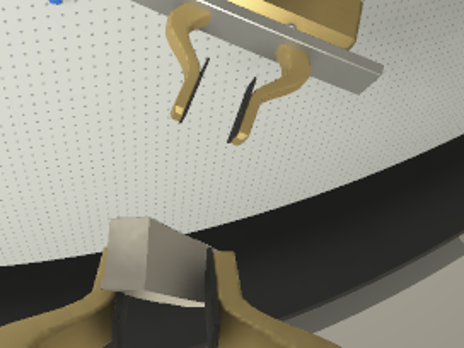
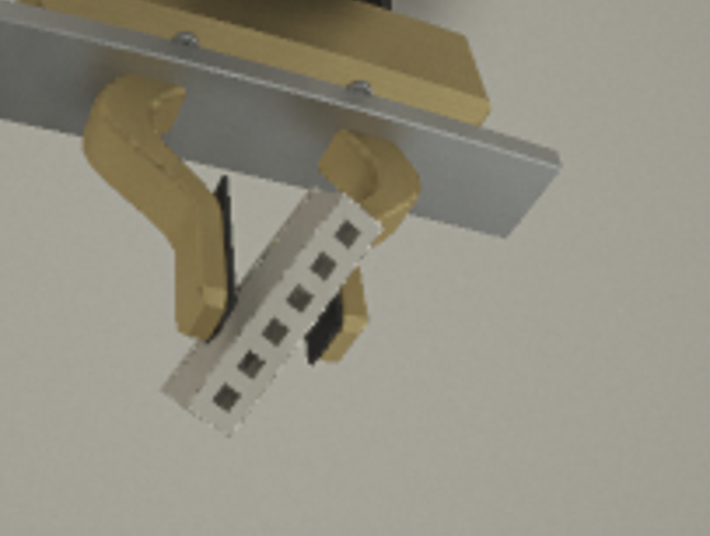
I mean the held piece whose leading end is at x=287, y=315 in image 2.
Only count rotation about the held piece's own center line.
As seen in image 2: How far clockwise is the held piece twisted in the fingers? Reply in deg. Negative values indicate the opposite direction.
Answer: 26.0
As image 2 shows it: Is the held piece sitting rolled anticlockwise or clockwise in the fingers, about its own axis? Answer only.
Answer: clockwise
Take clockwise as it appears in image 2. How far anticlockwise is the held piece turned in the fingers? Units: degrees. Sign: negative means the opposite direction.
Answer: -26.0
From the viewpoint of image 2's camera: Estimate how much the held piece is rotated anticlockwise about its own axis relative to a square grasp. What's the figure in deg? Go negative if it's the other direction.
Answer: -26.0
